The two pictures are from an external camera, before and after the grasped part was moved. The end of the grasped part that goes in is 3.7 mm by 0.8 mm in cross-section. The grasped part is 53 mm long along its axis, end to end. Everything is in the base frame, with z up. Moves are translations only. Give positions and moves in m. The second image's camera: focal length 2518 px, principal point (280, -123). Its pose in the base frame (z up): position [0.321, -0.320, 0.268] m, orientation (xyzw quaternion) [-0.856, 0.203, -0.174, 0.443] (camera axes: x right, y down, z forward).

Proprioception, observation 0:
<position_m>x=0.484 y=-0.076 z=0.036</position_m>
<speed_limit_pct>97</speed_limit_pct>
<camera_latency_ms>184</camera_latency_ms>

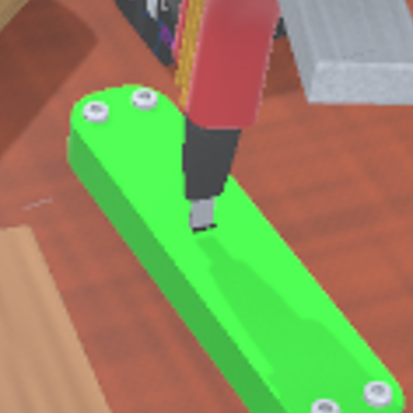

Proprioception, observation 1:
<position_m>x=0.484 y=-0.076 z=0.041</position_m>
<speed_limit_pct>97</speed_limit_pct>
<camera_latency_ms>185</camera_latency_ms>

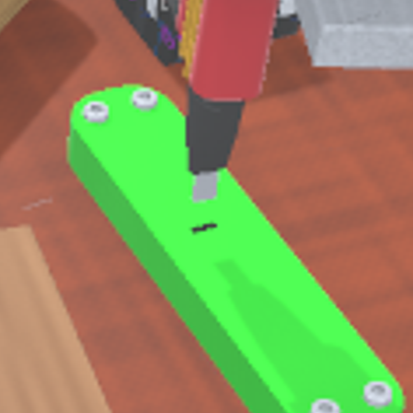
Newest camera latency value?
185 ms

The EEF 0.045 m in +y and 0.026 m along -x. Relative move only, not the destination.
x=-0.026 y=0.045 z=0.000
